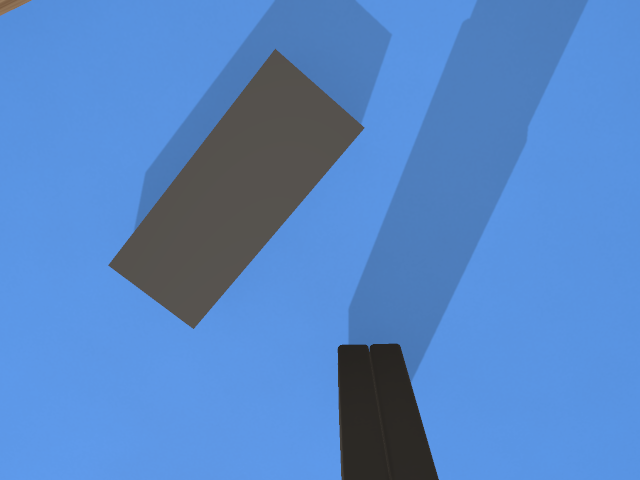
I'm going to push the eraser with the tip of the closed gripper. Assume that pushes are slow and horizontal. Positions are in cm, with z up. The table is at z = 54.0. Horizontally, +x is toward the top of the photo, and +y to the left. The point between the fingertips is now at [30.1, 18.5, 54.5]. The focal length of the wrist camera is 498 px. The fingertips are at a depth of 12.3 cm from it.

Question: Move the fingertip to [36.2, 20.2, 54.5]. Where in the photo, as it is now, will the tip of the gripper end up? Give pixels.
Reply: [298, 130]

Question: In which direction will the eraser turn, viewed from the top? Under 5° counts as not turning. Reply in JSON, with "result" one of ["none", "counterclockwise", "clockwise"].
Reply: {"result": "counterclockwise"}

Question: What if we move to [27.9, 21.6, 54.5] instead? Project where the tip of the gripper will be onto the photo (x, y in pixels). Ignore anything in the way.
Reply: [245, 459]
